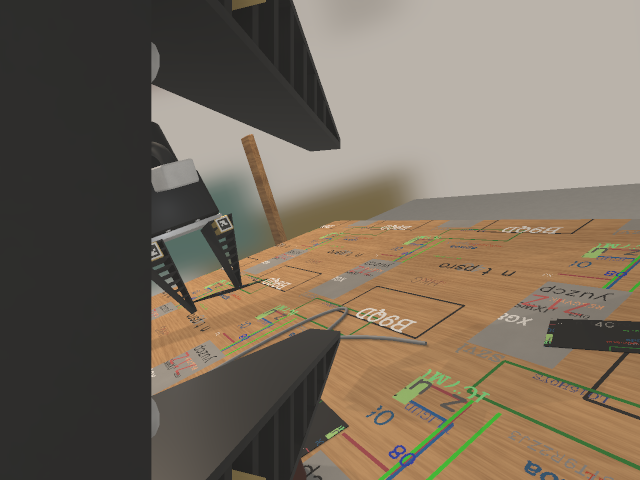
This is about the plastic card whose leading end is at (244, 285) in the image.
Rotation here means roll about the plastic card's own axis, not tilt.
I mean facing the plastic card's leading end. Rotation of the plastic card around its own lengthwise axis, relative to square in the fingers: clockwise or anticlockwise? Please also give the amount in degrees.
clockwise, 11.4 degrees
